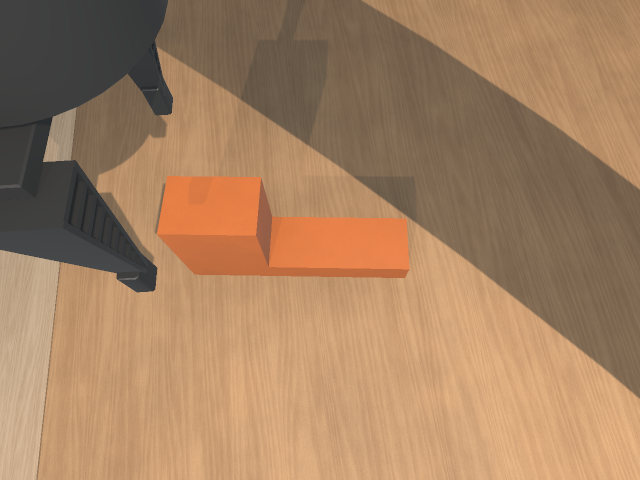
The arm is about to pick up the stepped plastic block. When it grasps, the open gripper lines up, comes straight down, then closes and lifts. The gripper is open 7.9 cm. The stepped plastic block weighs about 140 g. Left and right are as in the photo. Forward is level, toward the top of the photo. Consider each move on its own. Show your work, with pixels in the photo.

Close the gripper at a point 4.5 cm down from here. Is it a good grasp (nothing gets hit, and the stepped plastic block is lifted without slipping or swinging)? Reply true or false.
Open fingertips: (190, 164) and (181, 294)
Their height above the table: 4.1 cm
Way in: clear.
The fingers overlap it by 2.4 cm from their tips.
Width at the pads: 3.3 cm
Once gripped, the pads press on it head-on.
Weight: about 140 g
Center of mass: (261, 236), 4.0 cm horizontally from the middle of where it's gripped
The pads can hold that.
Answer: true

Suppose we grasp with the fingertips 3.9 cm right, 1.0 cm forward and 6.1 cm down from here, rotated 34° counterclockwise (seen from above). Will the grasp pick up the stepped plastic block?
Open fingertips: (225, 175) and (298, 271)
Their height above the table: 2.4 cm
Way in: clear.
The fingers overlap it by 4.1 cm from their tips.
They meet a corner or a slope.
That's too steep for friction to hold.
Answer: No

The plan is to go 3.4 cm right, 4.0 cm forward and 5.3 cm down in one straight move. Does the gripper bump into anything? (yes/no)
Path of the gripper's tip: (156, 185) to (253, 169)
Height above the table: 8.6 cm to 3.3 cm
After 4.3 cm, a finger hits the stepped plastic block at (217, 234).
Answer: yes
